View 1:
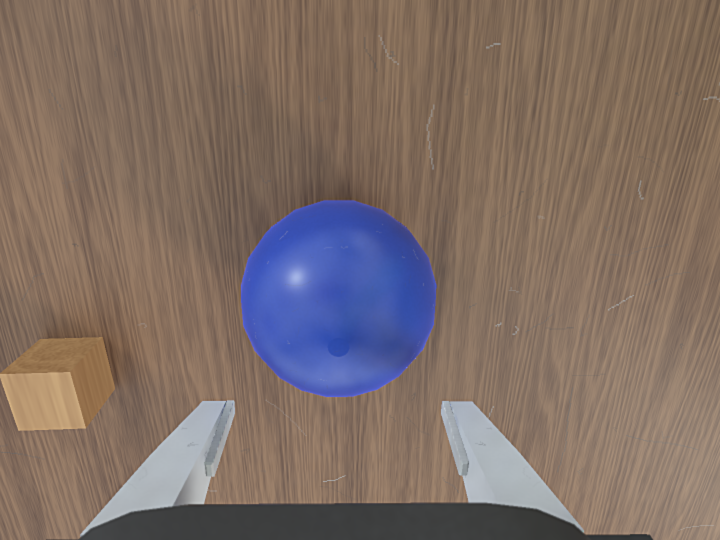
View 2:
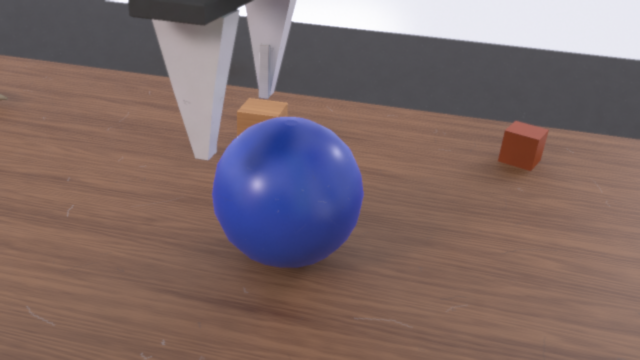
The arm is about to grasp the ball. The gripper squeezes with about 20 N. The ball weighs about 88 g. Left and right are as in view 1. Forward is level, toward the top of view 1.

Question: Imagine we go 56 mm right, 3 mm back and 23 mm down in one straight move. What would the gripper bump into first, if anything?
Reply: The ball
